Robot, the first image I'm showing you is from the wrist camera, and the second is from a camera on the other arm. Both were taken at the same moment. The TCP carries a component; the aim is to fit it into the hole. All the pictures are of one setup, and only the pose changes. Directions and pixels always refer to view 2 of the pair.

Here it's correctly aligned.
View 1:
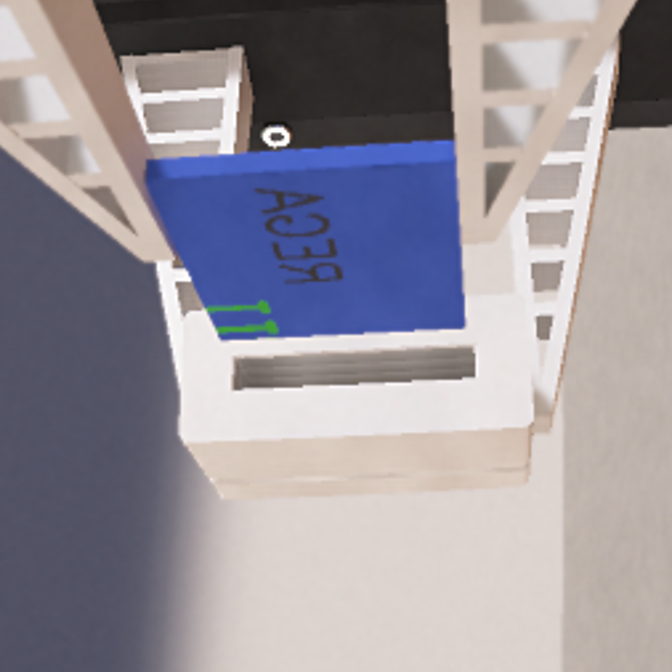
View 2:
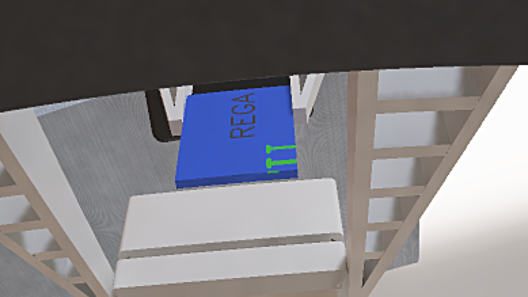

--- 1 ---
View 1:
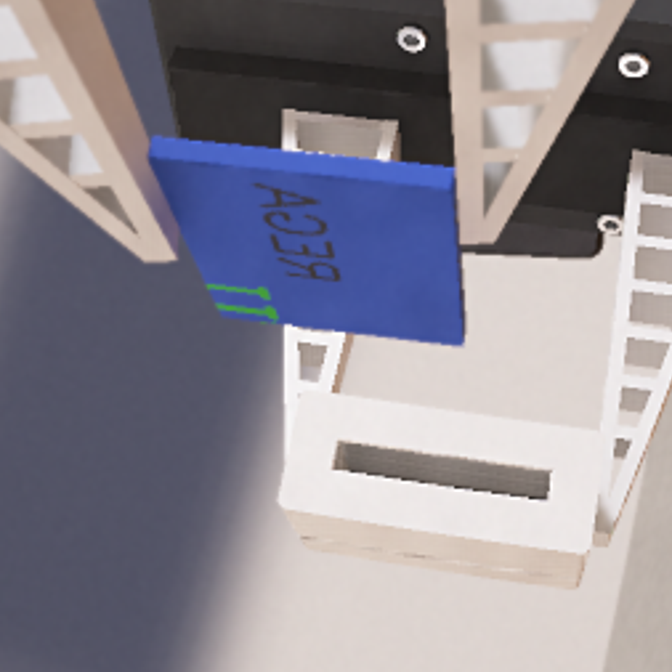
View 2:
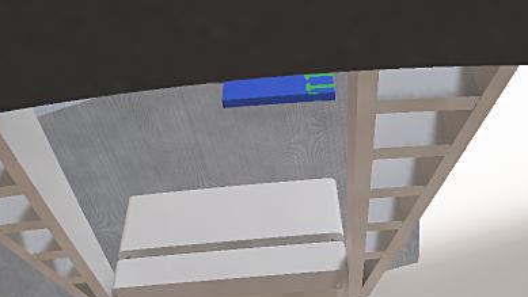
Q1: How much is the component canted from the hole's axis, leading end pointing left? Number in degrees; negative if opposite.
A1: 0

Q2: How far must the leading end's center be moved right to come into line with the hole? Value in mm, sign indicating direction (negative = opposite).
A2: -8.8

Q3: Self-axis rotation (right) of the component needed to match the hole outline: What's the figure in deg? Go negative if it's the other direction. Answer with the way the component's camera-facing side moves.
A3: -1

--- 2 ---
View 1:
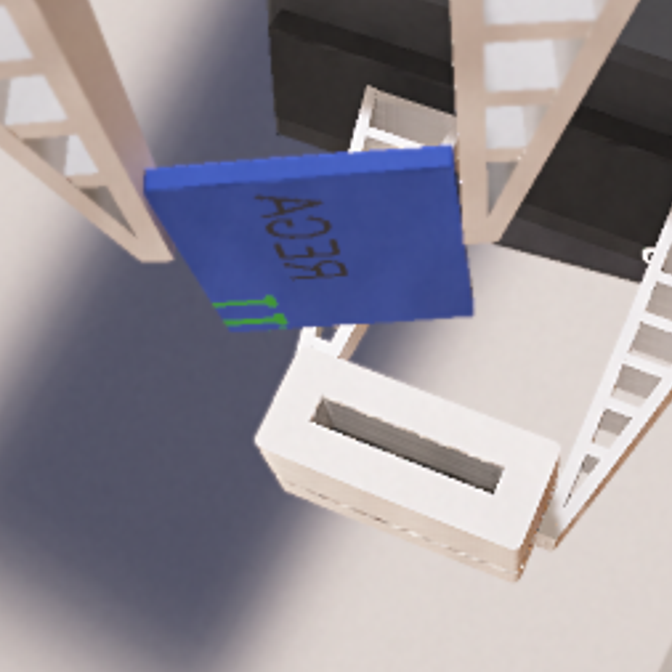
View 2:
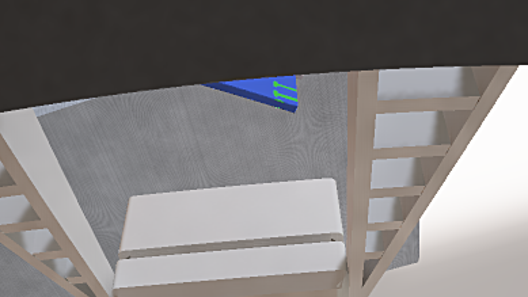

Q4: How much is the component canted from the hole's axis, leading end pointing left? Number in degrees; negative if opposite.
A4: 1

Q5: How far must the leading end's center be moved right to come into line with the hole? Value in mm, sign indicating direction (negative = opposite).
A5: -2.1

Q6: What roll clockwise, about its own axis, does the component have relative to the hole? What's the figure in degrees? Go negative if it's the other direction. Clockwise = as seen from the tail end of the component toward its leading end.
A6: -25
